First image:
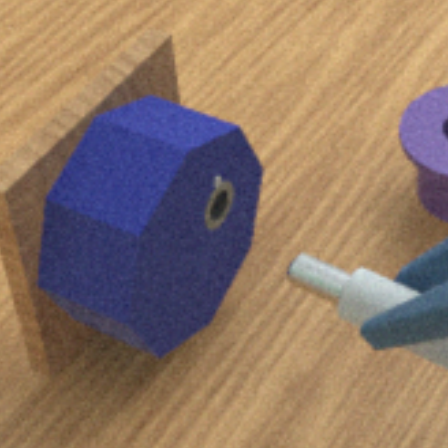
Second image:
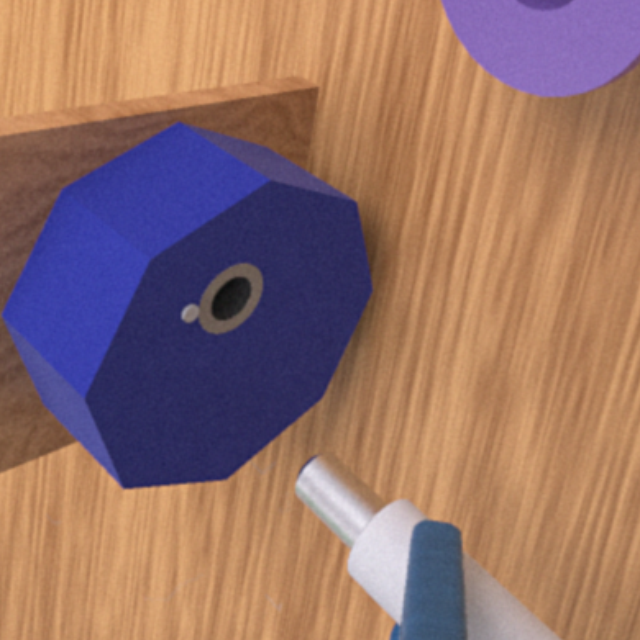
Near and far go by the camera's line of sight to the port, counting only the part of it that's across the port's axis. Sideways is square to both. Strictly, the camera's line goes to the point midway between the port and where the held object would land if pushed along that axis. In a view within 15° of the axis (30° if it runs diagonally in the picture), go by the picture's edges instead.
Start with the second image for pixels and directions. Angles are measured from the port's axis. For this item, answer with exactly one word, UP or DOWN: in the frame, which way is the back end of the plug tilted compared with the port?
DOWN
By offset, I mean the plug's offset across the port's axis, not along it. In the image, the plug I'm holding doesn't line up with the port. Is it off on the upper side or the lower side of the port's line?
lower
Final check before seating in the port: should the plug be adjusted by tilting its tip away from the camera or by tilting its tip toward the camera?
It should be adjusted by tilting its tip 2.8° away from the camera.
